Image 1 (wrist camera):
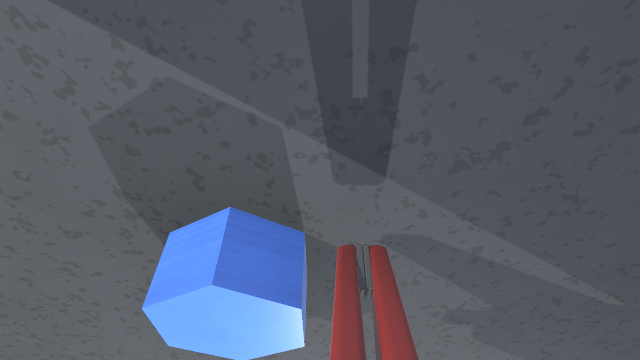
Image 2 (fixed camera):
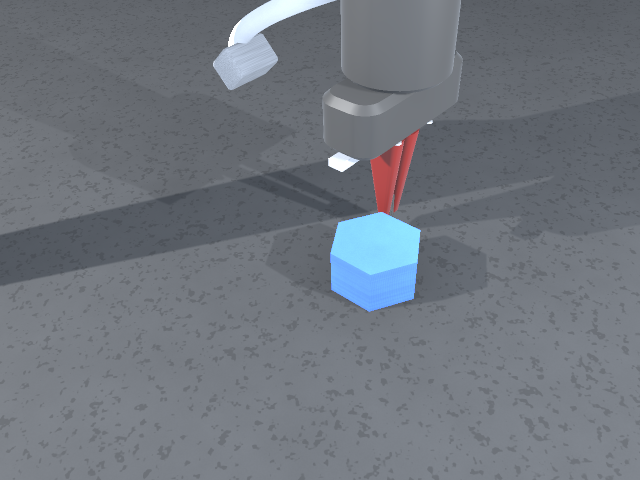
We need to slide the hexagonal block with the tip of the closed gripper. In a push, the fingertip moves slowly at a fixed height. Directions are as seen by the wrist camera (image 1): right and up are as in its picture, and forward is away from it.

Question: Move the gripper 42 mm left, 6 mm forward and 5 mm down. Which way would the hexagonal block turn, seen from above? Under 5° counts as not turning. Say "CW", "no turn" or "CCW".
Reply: CCW
